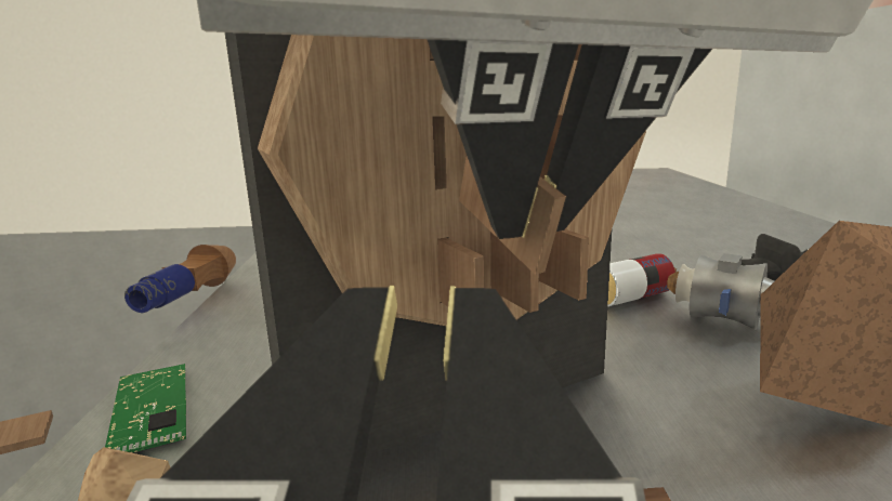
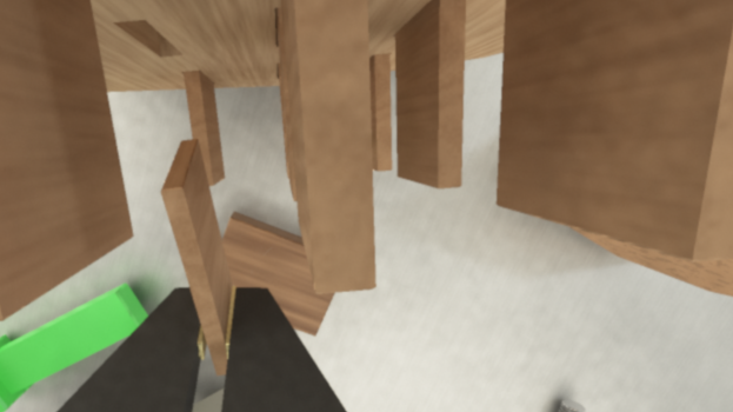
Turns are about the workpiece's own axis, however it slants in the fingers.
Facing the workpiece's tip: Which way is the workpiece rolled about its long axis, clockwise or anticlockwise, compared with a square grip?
Anticlockwise

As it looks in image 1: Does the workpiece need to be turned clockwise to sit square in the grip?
No
